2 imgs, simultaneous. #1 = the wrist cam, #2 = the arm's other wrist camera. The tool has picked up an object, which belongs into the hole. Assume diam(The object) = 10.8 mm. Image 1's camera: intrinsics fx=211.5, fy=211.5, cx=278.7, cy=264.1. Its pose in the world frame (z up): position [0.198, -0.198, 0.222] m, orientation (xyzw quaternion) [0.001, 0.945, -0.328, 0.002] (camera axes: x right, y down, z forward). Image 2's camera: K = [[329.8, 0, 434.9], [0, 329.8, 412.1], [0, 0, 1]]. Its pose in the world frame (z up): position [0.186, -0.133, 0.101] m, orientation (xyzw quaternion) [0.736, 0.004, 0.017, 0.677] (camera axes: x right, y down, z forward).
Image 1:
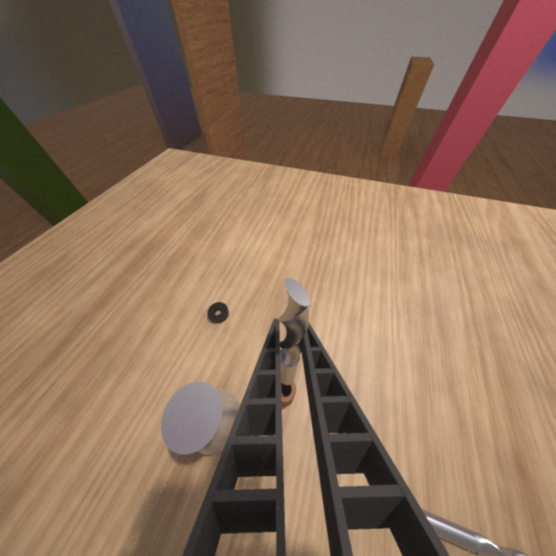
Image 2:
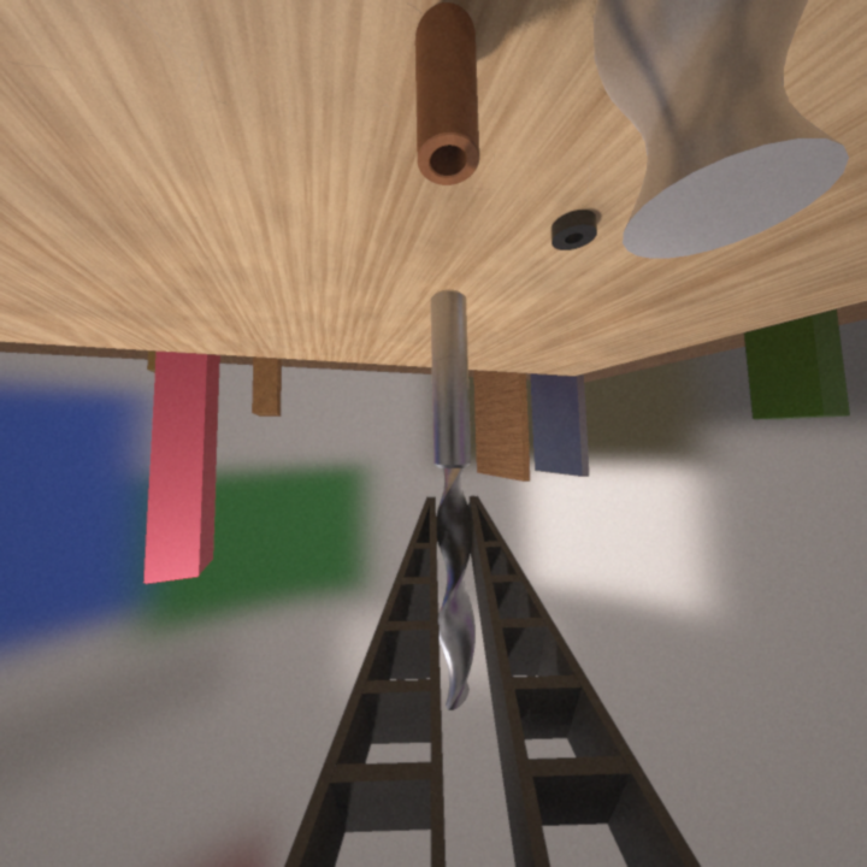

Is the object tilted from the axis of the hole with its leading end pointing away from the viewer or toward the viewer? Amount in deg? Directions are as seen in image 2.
0 degrees

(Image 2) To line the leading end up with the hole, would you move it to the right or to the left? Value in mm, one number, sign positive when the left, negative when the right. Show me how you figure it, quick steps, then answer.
Leading end at (448, 296), hole at (448, 162)
Gap along the axis ≈ 41.1 mm
Pushed straight in, it lands at (445, 167)
Its miss has a component of 3.4 px to the left
Scale that way ≈ 3.27 px/mm
Offset = 3.4 / 3.27 = 1.0 mm
Answer: -1.0

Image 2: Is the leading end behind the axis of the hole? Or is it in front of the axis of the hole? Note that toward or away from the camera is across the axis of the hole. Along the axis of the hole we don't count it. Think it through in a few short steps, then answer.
Leading end at (448, 296), hole at (448, 162)
Gap along the axis ≈ 41.1 mm
Pushed straight in, it lands at (445, 167)
Its miss has a component of 5.2 px away from the viewer
Scale that way ≈ 2.7 px/mm
Offset = 5.2 / 2.7 = 1.9 mm
Answer: behind

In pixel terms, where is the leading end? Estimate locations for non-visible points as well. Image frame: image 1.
(287, 376)

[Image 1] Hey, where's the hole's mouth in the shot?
(284, 389)

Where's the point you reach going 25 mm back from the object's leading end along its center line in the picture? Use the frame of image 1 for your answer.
(288, 367)

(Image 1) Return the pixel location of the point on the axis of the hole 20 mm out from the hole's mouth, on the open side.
(285, 384)

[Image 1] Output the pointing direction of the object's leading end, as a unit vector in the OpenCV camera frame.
[0.00, 0.63, 0.78]

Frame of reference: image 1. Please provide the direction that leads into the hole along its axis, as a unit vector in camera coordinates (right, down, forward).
[0.00, 0.62, 0.78]

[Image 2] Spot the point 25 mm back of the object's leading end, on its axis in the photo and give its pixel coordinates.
(450, 378)

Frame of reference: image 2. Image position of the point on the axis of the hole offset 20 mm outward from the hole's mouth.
(449, 224)

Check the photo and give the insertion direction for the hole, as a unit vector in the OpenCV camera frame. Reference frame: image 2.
[-0.02, -1.00, 0.08]

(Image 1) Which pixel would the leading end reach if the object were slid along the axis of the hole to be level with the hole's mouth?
(285, 386)

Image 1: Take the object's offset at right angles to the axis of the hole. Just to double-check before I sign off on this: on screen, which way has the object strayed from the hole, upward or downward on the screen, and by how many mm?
Upward, 2.0 mm
